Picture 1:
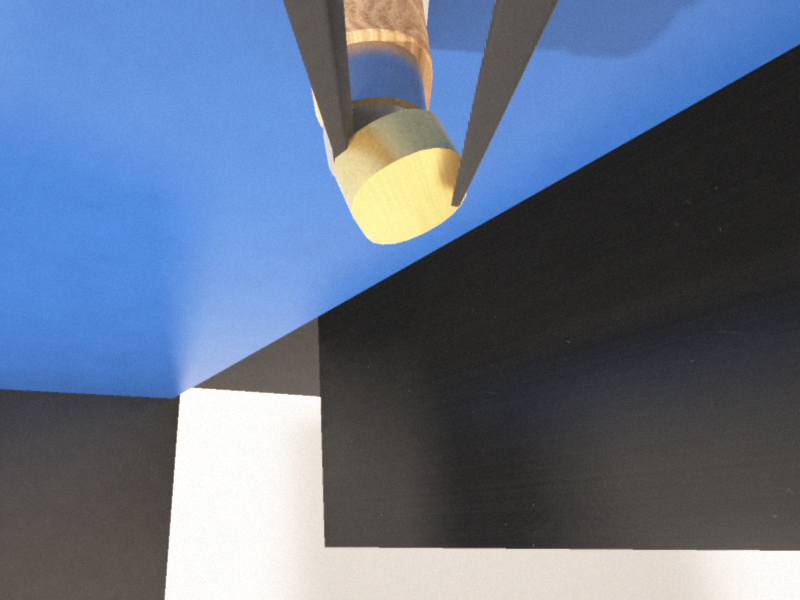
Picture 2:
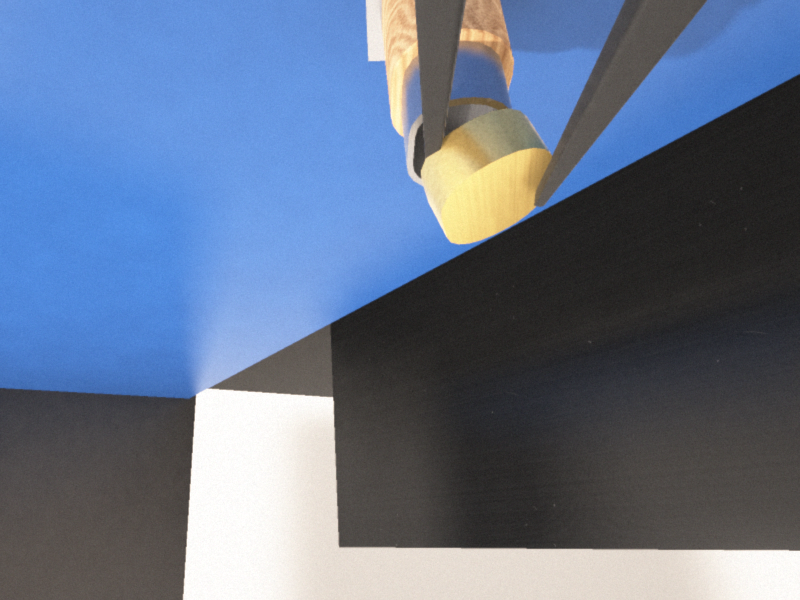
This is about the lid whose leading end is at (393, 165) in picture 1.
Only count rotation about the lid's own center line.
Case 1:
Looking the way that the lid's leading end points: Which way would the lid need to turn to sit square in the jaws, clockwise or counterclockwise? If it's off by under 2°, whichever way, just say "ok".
clockwise
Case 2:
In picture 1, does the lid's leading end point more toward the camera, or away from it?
away
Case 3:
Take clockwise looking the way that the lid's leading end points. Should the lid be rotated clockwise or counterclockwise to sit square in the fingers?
clockwise
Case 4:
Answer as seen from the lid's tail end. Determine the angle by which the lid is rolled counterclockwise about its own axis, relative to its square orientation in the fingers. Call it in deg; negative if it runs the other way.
+14
